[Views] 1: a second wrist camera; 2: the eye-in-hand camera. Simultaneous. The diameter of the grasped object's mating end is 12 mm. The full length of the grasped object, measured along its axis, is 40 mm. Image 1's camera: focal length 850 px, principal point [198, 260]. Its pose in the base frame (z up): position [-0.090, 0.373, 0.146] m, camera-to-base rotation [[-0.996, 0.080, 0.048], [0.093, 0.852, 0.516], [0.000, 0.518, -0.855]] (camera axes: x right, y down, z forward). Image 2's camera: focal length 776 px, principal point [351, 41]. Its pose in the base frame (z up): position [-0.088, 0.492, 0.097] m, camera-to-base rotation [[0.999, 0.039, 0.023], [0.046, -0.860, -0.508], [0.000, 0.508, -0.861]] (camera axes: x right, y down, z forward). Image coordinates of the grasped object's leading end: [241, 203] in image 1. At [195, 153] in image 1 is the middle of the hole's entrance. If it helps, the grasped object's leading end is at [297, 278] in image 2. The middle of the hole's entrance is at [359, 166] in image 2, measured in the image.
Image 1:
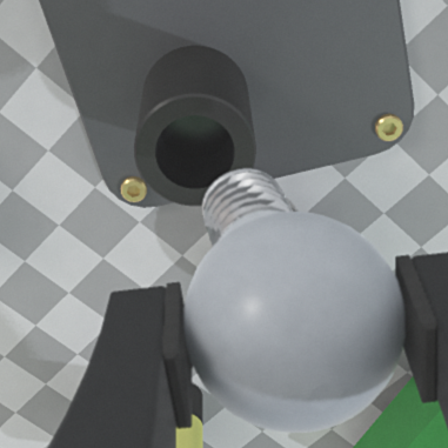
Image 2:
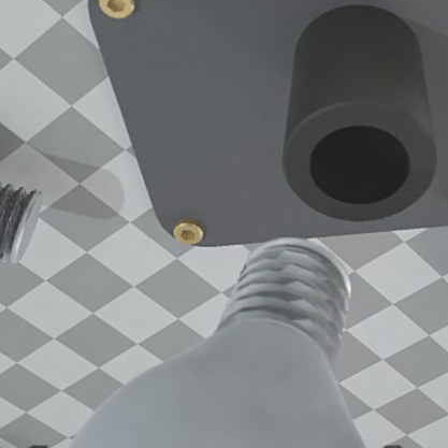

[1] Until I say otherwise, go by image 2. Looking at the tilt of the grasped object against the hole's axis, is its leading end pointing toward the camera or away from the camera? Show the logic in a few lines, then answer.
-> Leading end at [297, 278]
10 mm back along its center line: [273, 353]
If it were straight, that would be at [291, 360]
The difference has a component of 5.3 px toward the camera
At about 6.93 px/mm, that's 5.3 / 6.93 = 0.8 mm
Its back end leans asin(0.8 / 10) = 5° that way, so its leading end points away from the camera
So: away

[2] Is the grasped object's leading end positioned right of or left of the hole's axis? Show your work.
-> Leading end at [297, 278], hole at [359, 166]
Gap along the axis ≈ 18.8 mm
Pushed straight in, it lands at [306, 164]
Its miss has a component of 52.9 px left
Scale that way ≈ 7.9 px/mm
Offset = 52.9 / 7.9 = 6.7 mm
So: left

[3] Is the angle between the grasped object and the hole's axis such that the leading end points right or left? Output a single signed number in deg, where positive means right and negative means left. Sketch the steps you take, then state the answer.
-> Leading end at [297, 278]
10 mm back along its center line: [273, 353]
If it were straight, that would be at [291, 360]
The difference has a component of 18.2 px left
At about 10.61 px/mm, that's 18.2 / 10.61 = 1.7 mm
Its back end leans asin(1.7 / 10) = 10° that way, so its leading end points right
So: 10

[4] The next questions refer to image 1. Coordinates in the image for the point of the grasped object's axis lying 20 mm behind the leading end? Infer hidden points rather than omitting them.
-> [277, 286]

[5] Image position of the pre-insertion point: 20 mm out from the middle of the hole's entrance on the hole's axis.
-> [194, 211]

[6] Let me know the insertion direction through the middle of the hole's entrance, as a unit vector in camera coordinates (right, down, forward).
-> [0.00, -0.52, 0.86]

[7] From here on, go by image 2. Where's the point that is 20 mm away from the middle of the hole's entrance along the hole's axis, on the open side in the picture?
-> [361, 290]

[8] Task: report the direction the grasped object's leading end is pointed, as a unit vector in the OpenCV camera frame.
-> [0.17, -0.43, 0.89]

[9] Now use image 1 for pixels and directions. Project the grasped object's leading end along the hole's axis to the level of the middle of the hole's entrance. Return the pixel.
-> [236, 149]
